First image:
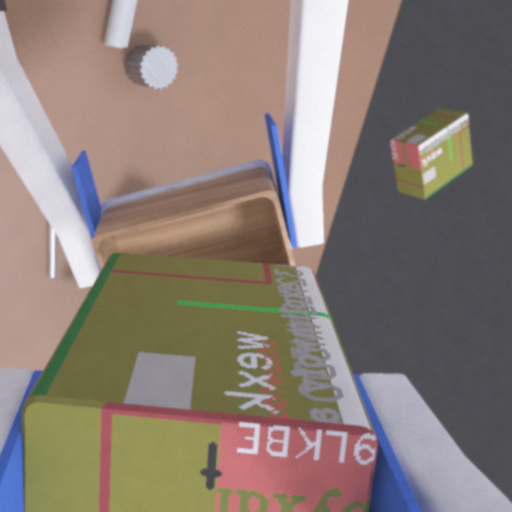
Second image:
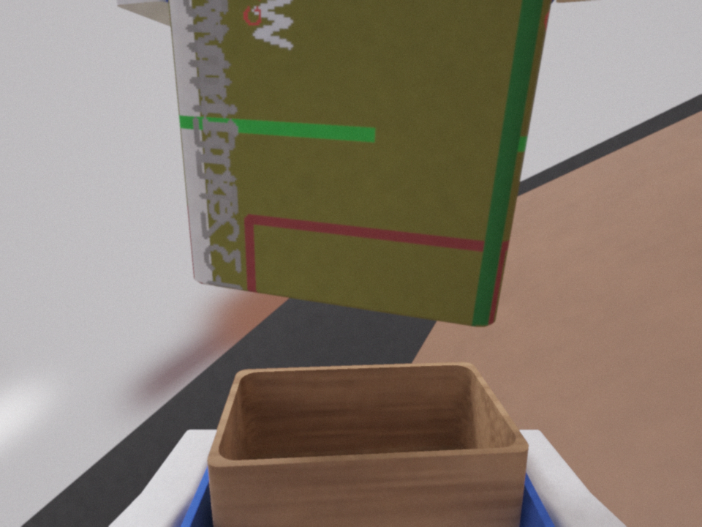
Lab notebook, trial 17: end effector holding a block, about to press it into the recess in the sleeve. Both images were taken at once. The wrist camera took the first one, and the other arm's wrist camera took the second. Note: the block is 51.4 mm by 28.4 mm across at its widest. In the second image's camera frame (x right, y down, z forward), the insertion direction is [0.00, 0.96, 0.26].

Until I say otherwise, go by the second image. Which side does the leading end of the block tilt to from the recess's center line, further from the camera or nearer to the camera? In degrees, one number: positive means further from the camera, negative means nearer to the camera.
6
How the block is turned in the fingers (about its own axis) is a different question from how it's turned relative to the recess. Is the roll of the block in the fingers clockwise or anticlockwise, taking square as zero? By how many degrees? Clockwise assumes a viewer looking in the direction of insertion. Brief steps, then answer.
Across its leading end, its midline runs from (231, 257) to (488, 293)
Square in the fingers, that would run from (229, 259) to (488, 291)
So it's rolled about 2° clockwise
Final answer: 2° clockwise
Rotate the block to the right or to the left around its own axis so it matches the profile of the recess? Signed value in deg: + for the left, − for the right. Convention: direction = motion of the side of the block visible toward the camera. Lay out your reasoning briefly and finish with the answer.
Across its leading end, its midline runs from (231, 257) to (488, 293)
Matched to the recess, that would run from (216, 272) to (480, 275)
So it's rolled about 19° to the left
Final answer: -19
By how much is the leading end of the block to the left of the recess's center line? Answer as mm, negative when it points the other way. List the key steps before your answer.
Leading end at (351, 274), recess at (363, 404)
Gap along the axis ≈ 27.4 mm
Pushed straight in, it lands at (351, 402)
Its miss has a component of 11.9 px to the left
Scale that way ≈ 4.9 px/mm
Offset = 11.9 / 4.9 = 2.4 mm
Final answer: 2.4
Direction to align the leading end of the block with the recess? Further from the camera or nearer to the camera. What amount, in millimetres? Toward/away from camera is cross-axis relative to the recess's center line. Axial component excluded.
0.5 mm nearer
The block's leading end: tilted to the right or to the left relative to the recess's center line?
left
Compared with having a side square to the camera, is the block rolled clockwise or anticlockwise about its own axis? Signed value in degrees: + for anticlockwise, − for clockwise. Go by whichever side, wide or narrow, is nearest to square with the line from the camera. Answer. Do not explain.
-14
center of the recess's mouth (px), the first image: (196, 263)
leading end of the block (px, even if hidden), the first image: (207, 311)
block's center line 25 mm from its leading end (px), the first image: (202, 363)
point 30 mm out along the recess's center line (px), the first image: (197, 316)
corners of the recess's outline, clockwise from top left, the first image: (95, 240), (272, 193), (295, 285), (126, 327)
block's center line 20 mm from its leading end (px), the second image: (356, 167)
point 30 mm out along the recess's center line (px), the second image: (364, 261)
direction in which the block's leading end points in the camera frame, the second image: [-0.04, 0.93, 0.36]
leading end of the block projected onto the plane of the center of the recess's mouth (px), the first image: (204, 263)
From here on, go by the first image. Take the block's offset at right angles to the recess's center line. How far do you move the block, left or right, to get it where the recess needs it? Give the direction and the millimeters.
2.5 mm left
